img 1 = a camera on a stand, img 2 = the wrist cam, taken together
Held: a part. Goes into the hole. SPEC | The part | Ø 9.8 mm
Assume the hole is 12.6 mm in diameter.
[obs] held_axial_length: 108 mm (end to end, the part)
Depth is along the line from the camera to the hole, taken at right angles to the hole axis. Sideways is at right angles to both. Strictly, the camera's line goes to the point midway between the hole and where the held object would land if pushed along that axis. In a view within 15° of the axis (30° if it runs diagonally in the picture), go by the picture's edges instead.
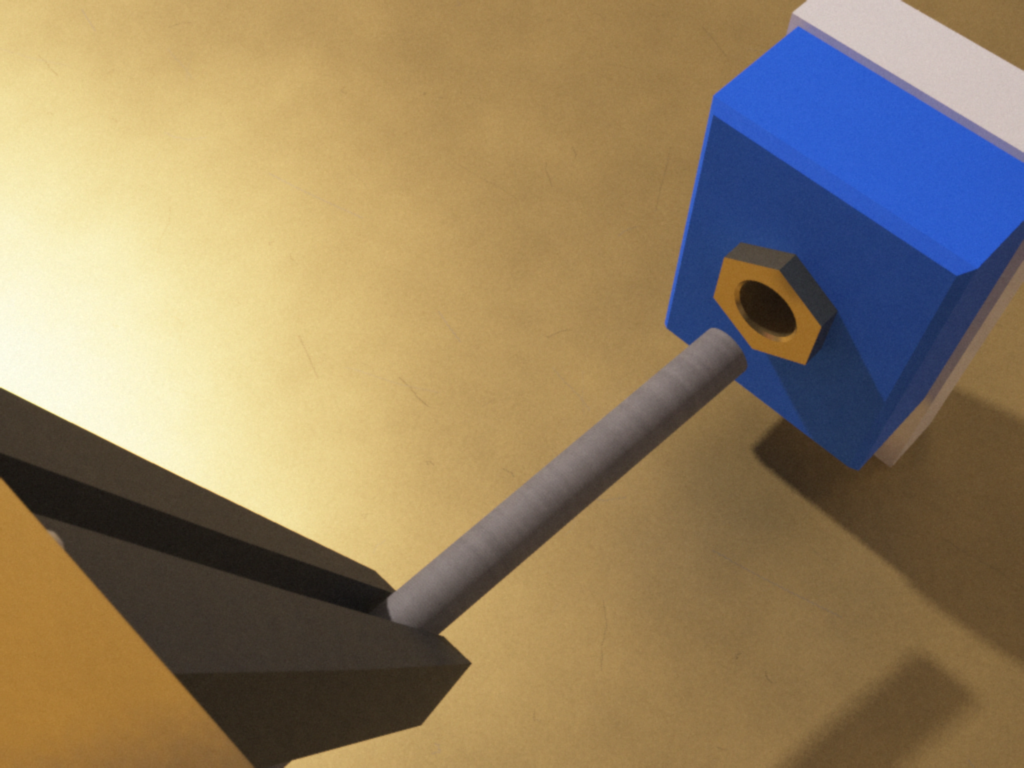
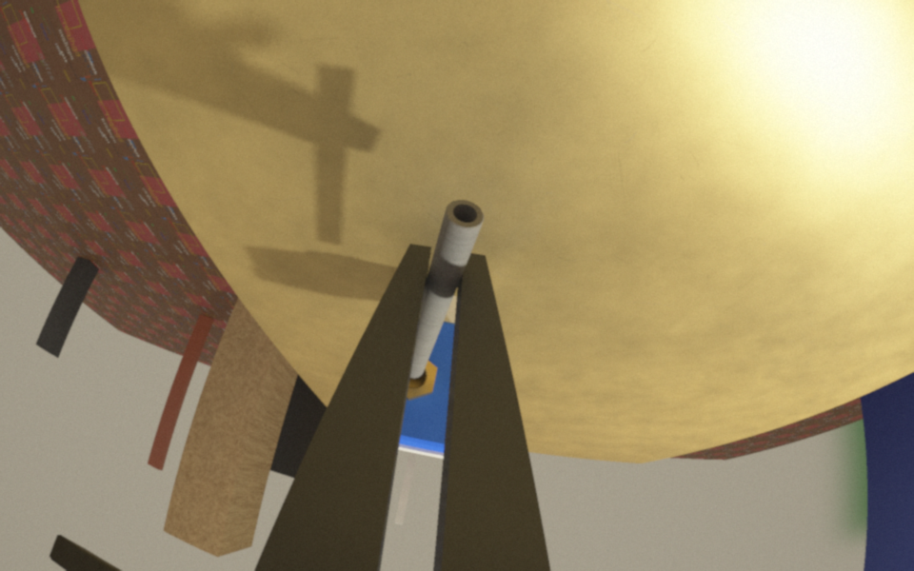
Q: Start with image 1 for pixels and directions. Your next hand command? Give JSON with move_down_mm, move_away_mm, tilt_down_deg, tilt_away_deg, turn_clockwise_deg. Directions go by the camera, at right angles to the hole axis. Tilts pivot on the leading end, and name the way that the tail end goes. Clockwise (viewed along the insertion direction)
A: {"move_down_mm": -0.3, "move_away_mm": 0.1, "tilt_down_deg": 3, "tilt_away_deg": -6, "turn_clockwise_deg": 0}
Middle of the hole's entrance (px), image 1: [764, 311]
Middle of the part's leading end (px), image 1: [726, 350]
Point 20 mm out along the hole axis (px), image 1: [694, 378]
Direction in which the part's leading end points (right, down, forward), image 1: [0.75, -0.60, 0.27]
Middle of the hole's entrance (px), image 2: [413, 375]
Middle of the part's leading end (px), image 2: [413, 368]
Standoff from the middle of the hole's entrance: 11 mm
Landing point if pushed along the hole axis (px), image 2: [413, 375]
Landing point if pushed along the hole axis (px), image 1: [766, 312]
